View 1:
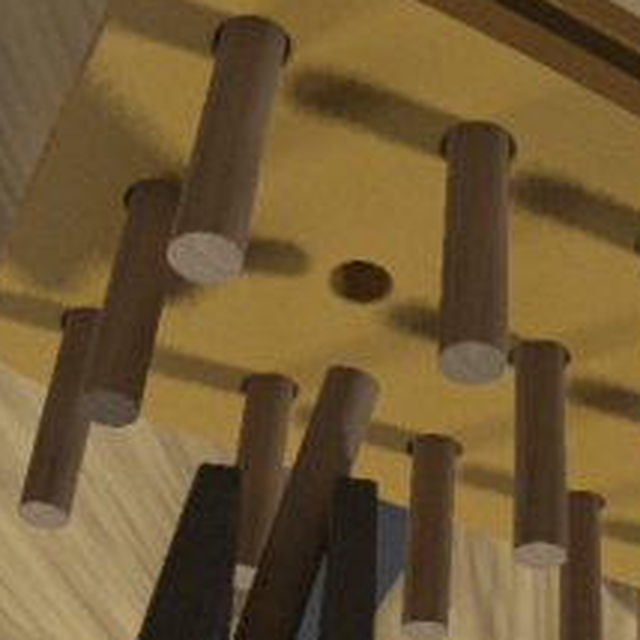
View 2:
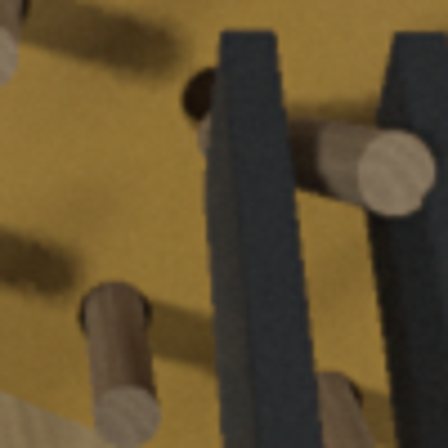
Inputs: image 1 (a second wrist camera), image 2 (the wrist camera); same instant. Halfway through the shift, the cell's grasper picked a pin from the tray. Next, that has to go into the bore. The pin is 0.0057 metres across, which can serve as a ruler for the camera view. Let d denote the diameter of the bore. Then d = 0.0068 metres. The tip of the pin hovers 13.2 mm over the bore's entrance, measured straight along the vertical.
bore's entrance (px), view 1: [360, 283]
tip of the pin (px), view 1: [353, 380]
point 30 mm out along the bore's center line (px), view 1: [335, 526]
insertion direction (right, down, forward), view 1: [0.07, -0.88, 0.47]
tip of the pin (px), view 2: [228, 138]
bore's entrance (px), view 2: [217, 102]
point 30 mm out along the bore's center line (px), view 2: [253, 186]
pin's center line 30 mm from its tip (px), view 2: [356, 165]
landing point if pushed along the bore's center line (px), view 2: [214, 105]
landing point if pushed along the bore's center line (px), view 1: [363, 282]

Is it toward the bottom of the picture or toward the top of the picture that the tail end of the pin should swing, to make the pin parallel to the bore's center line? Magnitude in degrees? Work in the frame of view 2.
down, 10°

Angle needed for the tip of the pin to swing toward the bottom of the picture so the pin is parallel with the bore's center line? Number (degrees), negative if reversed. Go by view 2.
-10
